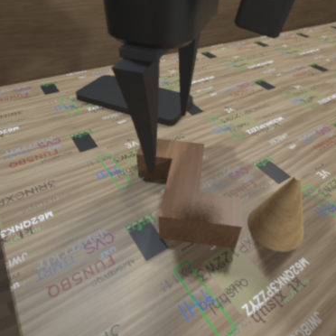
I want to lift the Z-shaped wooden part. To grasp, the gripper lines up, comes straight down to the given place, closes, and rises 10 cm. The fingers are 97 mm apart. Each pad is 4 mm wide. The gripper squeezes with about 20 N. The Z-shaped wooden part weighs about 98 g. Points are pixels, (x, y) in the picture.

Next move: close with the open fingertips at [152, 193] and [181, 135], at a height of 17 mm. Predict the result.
It's held firmly, and lifts cleanly.
